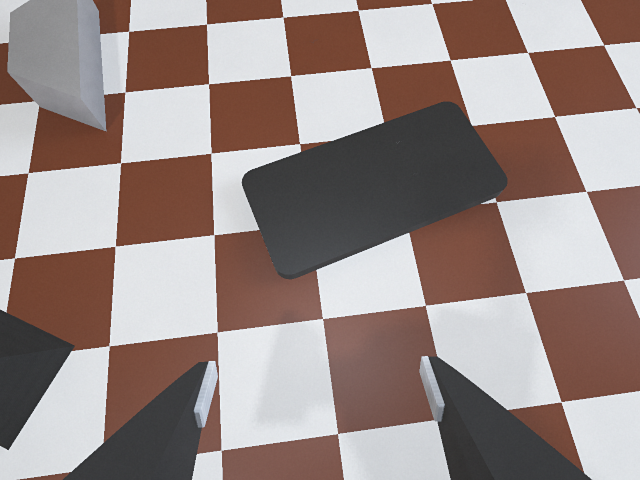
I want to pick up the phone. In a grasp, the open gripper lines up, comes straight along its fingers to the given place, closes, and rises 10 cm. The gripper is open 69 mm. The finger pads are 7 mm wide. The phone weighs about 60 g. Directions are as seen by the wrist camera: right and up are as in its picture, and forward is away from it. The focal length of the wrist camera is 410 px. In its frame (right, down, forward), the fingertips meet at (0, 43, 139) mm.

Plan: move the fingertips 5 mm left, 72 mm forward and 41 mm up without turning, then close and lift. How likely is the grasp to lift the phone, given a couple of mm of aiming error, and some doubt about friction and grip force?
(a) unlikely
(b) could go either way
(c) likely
a

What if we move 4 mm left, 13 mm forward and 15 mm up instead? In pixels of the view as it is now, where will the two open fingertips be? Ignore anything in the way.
(216, 316) and (401, 312)

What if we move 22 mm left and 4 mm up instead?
(152, 356) and (356, 352)

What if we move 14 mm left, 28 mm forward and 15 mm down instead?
(199, 383) and (369, 379)
